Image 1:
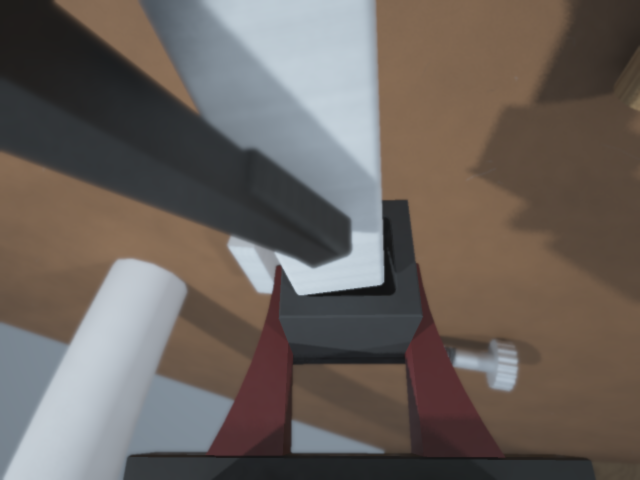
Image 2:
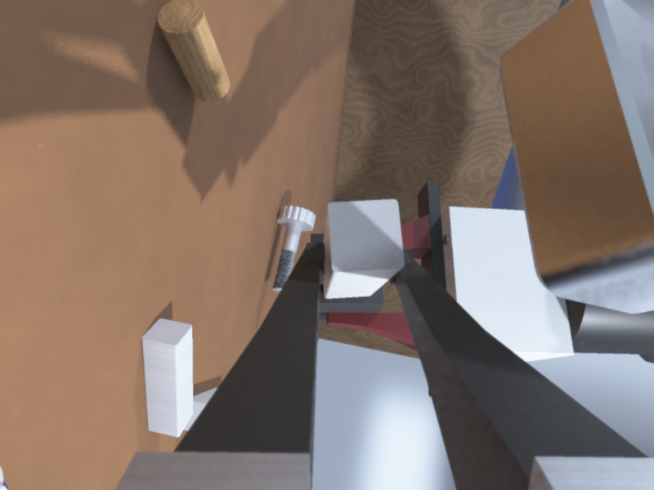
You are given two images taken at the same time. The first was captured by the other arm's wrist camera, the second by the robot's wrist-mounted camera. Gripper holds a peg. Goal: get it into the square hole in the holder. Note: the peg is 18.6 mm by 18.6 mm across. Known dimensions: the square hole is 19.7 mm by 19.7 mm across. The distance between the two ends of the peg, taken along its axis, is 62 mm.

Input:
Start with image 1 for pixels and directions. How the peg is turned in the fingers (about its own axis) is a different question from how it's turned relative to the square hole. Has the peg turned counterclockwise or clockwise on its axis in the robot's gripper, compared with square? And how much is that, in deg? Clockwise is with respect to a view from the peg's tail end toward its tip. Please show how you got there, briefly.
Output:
Across its tip, its midline runs from (294, 256) to (378, 244)
Square in the fingers, that would run from (294, 253) to (378, 247)
So it's rolled about 5° counterclockwise
Answer: 5° counterclockwise
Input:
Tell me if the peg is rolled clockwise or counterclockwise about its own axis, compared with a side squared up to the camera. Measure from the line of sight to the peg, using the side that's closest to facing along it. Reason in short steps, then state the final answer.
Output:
Across its tip, its midline runs from (294, 256) to (378, 244)
Square to the camera, that would run from (294, 260) to (377, 240)
So it's rolled about 7° clockwise
Answer: Clockwise
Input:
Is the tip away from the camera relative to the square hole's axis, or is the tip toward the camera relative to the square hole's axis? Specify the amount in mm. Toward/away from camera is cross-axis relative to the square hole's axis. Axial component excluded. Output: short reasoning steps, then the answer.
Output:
Image 1: tip at (335, 250), square hole at (348, 253)
Image 2: tip at (346, 273), square hole at (346, 268)
Let g be the gap along the axis, d the offset away from image 1's camera, and s the offset to the right in image 1
s ≈ -2.7 mm
In image 1 it looks 0.6 mm out along the axis: 0.48 g + 0.88 d + 0.03 s = 0.6
In image 2 it looks 0.4 mm across the axis (right is positive): -0.99 d - 0.16 s = 0.4
Solving: g = 1.4 mm, d = 0.0 mm
Answer: 0.0 mm
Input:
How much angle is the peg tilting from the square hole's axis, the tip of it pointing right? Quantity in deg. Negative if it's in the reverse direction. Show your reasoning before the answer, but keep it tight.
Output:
Tip at (335, 250)
50 mm back along its center line: (283, 45)
If it were straight, that would be at (328, 33)
The difference has a component of 44.7 px left
At about 8.92 px/mm, that's 44.7 / 8.92 = 5.0 mm
Its tail end leans asin(5.0 / 50) = 6° that way, so its tip points right
Answer: 6
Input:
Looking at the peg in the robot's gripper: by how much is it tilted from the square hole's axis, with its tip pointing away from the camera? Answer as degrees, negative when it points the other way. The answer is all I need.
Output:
2
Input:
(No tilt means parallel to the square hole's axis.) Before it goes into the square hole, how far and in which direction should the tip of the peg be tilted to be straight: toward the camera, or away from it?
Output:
2° toward the camera
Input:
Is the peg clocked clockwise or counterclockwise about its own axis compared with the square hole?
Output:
Counterclockwise
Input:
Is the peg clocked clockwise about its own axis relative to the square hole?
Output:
No
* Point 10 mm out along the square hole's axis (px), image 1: (348, 229)
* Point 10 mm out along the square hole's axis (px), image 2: (347, 260)
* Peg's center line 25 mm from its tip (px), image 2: (352, 261)
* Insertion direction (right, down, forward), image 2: [-0.01, 0.32, 0.95]
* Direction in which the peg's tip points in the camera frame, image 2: [-0.04, 0.22, 0.97]
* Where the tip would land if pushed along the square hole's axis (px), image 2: (346, 274)
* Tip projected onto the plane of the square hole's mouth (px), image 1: (335, 253)
